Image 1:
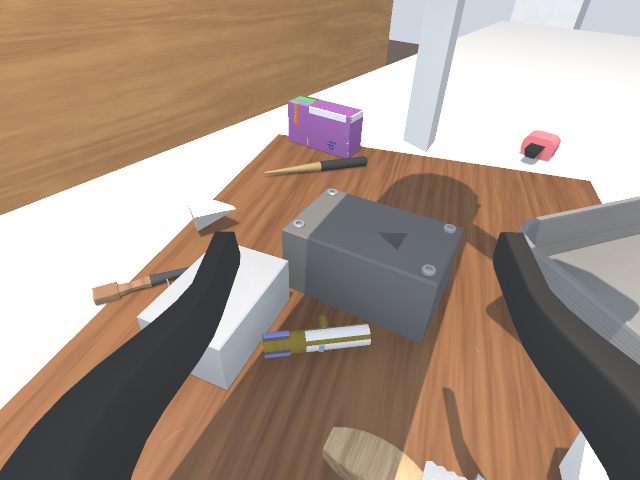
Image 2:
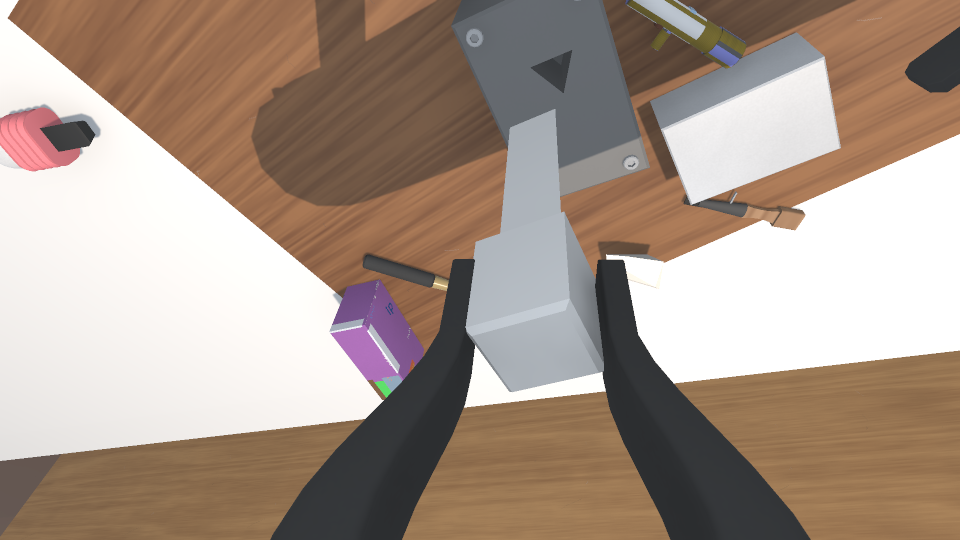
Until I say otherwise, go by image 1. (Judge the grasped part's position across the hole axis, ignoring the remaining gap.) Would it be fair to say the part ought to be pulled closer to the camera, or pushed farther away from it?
pulled
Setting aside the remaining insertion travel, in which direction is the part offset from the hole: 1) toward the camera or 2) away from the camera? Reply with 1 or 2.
2
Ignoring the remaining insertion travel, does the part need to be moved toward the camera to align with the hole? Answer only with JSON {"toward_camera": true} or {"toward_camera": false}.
{"toward_camera": true}
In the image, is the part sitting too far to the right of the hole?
Yes
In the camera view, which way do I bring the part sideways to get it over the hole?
To the left
